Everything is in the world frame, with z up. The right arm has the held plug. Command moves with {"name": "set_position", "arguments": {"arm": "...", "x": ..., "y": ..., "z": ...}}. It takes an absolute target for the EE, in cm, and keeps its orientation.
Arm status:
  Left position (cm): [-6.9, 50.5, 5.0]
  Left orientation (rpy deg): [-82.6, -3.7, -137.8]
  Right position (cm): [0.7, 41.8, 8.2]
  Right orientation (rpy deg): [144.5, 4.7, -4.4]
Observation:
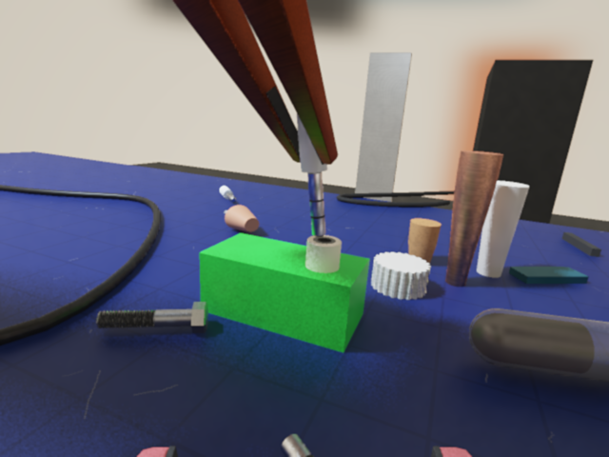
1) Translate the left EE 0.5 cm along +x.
{"name": "set_position", "arguments": {"arm": "left", "x": -6.4, "y": 50.5, "z": 5.0}}
